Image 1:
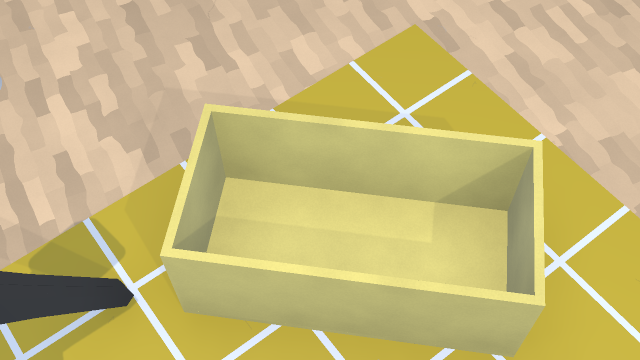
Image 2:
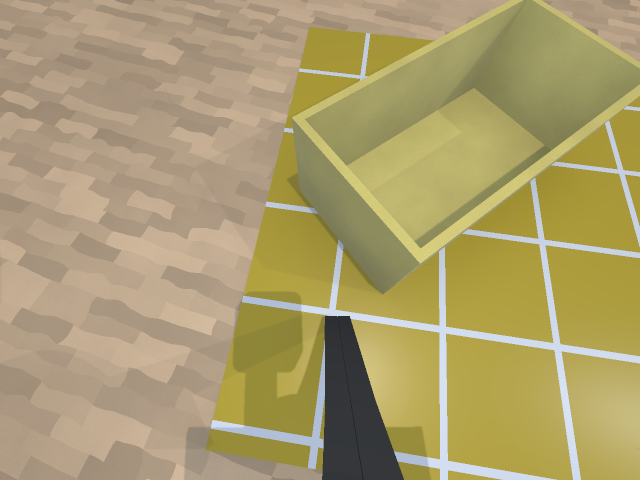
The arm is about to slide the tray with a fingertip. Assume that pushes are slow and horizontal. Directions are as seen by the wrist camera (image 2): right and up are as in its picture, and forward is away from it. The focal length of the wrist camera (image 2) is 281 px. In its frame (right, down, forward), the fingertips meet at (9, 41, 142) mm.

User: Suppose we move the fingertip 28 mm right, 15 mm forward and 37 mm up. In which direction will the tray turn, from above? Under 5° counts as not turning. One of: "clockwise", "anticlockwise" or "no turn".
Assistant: no turn
